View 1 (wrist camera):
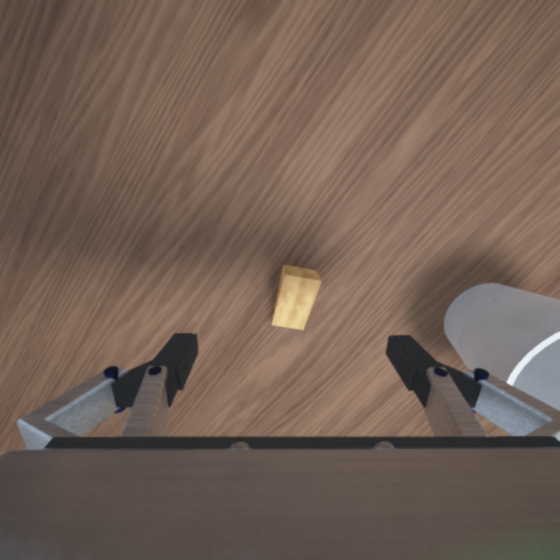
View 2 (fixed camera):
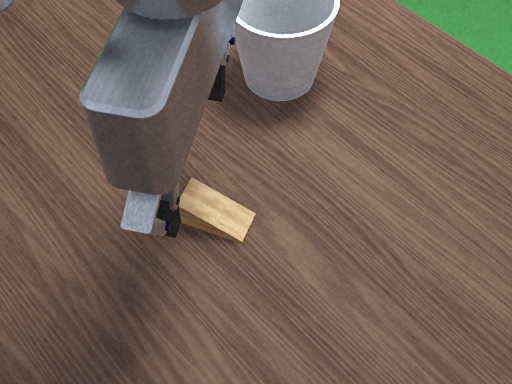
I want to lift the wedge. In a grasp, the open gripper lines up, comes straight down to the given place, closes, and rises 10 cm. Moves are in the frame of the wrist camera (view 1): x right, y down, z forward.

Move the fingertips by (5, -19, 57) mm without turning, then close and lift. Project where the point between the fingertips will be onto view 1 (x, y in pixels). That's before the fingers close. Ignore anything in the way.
(296, 295)

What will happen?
It's held firmly, and lifts cleanly.
